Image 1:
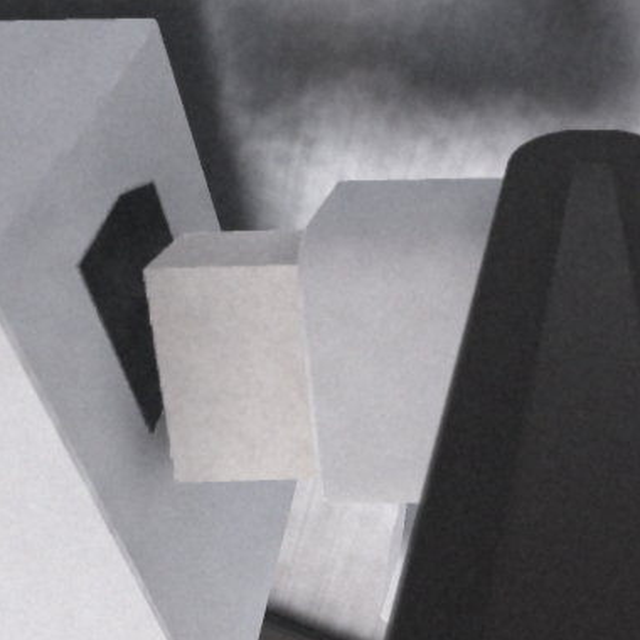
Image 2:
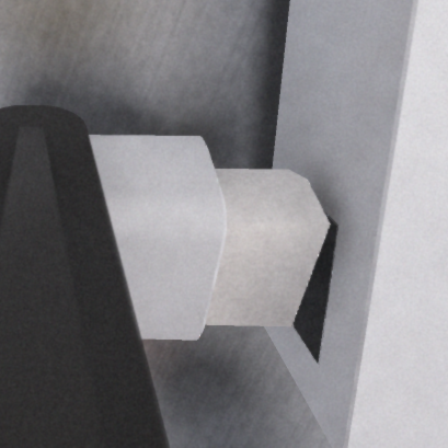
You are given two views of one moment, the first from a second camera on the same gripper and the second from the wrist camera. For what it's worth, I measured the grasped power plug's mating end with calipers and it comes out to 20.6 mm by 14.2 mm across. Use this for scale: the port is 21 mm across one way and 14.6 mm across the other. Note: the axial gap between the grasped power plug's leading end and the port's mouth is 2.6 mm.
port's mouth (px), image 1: (147, 295)
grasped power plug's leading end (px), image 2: (294, 240)
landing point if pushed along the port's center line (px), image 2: (312, 240)
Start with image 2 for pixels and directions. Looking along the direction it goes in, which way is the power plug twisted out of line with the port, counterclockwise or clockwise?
It's twisted 21° clockwise out of line.
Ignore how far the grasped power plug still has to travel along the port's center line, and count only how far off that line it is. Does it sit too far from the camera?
No.
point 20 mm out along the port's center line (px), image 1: (369, 289)
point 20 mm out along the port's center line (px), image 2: (169, 268)
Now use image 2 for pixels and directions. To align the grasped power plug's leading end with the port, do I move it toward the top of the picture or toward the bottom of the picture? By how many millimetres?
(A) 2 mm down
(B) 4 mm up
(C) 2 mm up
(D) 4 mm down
D
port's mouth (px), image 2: (306, 270)
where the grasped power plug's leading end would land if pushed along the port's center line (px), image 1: (160, 341)
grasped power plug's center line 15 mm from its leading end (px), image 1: (350, 336)
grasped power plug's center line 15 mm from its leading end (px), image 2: (188, 238)
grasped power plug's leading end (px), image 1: (188, 341)
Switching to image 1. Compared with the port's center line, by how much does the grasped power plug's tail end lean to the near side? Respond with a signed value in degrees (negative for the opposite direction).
0
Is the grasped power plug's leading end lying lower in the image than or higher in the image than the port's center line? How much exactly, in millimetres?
4 mm lower
